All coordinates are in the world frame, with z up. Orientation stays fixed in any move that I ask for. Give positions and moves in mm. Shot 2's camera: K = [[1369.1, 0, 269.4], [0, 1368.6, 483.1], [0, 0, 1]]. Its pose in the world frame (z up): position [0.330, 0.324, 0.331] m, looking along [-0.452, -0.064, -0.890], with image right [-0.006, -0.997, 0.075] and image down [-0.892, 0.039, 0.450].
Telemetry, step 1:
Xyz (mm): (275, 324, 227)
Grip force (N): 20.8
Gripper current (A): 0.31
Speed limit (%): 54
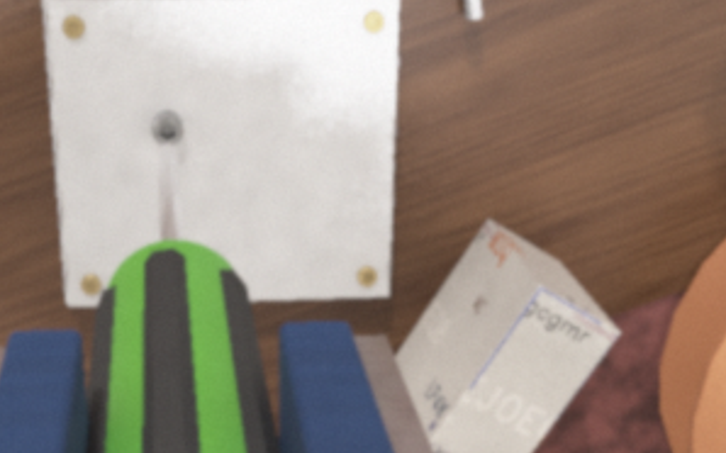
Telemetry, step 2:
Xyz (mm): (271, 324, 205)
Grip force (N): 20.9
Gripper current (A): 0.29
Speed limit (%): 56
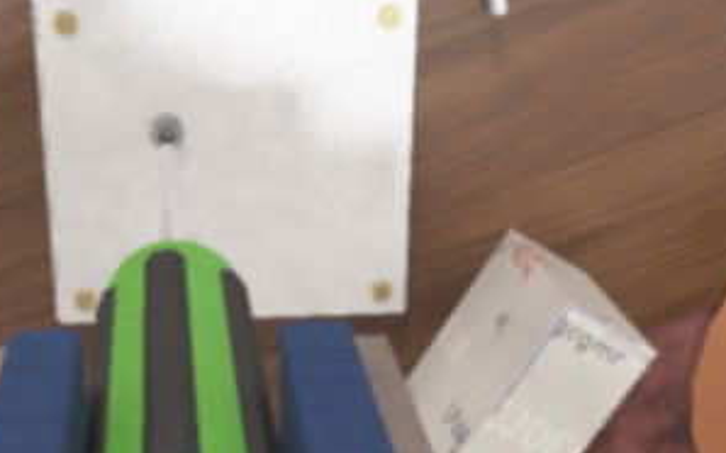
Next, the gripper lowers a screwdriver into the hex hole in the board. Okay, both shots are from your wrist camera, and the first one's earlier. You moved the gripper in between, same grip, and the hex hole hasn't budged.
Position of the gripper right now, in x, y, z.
(271, 324, 205)
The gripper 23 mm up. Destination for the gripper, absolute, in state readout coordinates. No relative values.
(271, 324, 228)
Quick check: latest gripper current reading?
0.29 A
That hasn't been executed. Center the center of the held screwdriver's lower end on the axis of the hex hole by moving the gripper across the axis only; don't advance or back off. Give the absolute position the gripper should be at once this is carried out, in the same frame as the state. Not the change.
(271, 324, 205)
